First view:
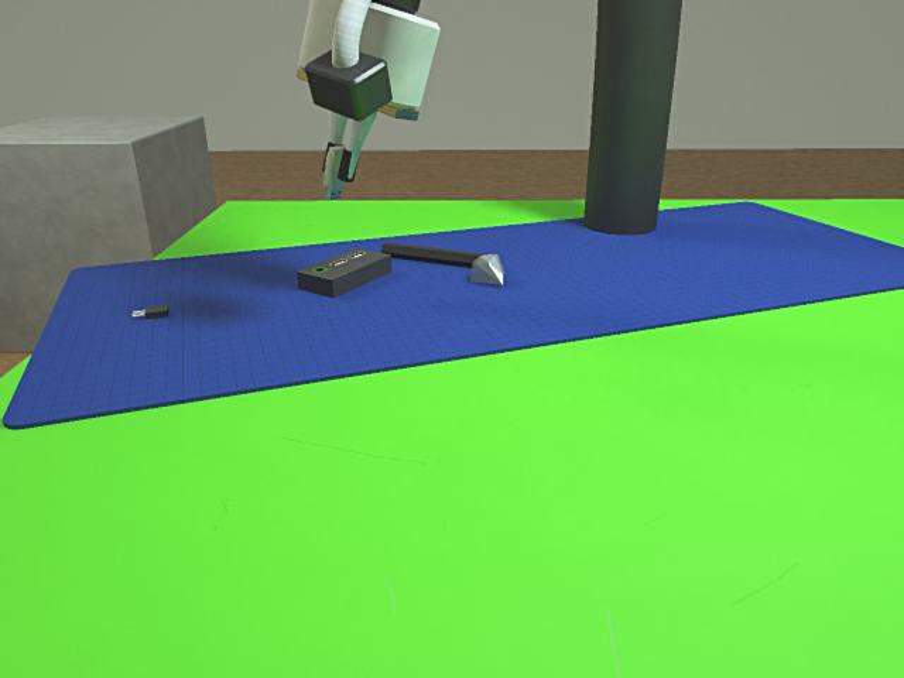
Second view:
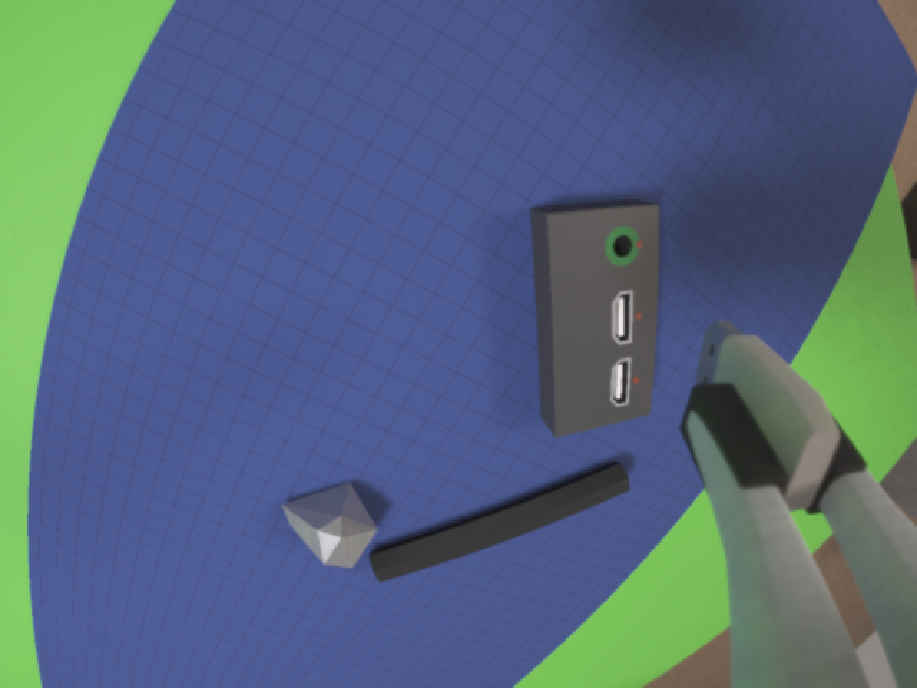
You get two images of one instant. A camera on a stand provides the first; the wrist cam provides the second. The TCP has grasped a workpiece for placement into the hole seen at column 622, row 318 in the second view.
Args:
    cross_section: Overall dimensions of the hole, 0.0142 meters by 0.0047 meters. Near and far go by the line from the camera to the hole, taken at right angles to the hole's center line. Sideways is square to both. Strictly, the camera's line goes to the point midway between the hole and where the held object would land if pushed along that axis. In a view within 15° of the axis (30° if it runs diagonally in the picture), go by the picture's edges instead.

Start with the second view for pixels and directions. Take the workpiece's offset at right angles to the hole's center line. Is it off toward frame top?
Yes
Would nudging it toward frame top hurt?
Yes
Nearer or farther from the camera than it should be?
nearer
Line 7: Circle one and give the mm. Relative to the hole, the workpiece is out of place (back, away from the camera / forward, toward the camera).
Forward, toward the camera, 14.2 mm
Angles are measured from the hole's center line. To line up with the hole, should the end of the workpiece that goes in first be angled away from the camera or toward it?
toward
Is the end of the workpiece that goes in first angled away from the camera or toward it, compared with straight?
away
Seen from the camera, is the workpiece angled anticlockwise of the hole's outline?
No
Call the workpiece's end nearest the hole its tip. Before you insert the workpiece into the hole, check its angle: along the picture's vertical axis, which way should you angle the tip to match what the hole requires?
Down
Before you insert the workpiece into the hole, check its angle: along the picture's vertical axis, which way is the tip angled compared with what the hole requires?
Up
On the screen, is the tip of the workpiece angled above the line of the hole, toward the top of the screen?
Yes
